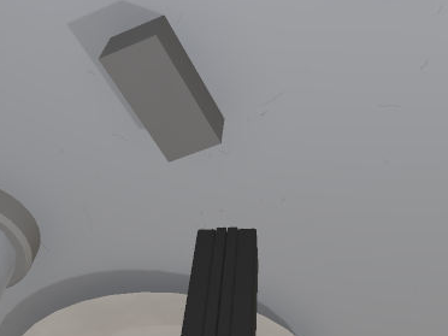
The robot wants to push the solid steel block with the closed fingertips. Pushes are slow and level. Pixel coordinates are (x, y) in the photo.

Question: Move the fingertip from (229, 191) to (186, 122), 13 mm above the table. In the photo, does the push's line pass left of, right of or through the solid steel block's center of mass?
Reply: Through it

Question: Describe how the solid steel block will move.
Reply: It slides along with almost no turn.
